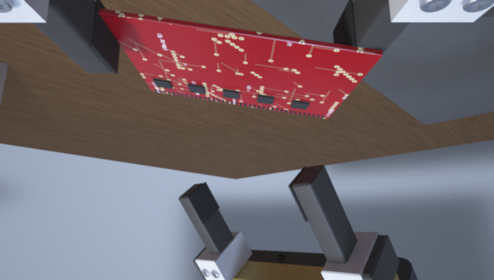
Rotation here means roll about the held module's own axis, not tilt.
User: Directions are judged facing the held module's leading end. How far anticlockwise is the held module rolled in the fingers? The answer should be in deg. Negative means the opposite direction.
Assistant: 10

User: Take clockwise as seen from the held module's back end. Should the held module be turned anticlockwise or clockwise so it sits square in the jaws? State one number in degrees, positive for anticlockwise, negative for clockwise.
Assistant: 10
